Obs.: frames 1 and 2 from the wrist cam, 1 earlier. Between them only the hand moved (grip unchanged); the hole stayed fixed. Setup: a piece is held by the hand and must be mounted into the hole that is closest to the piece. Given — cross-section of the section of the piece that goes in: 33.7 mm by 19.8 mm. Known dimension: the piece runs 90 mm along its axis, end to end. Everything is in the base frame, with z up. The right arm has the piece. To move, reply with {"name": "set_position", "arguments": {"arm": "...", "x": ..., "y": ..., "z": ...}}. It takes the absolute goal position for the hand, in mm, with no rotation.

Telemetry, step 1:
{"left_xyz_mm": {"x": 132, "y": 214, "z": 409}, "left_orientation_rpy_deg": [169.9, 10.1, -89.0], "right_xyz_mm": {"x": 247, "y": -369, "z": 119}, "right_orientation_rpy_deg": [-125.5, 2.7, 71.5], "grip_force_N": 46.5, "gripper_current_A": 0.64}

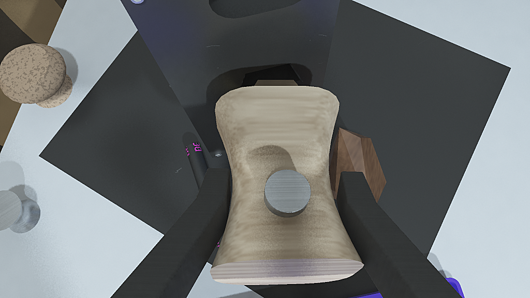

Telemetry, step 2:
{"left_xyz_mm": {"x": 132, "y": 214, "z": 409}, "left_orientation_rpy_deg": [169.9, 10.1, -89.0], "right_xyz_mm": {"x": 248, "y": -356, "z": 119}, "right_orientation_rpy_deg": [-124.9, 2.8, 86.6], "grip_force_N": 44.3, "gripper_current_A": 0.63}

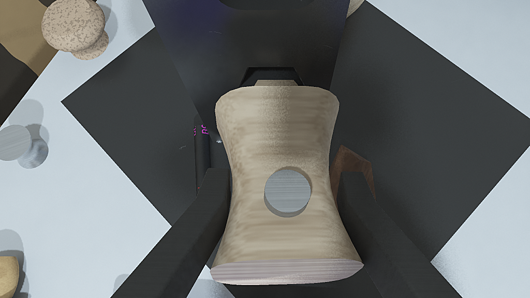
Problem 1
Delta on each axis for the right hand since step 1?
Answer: {"x": 1, "y": 13, "z": 0}

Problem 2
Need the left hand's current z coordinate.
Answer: 409

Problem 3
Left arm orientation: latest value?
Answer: [169.9, 10.1, -89.0]

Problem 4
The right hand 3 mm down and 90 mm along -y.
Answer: {"name": "set_position", "arguments": {"arm": "right", "x": 248, "y": -446, "z": 116}}
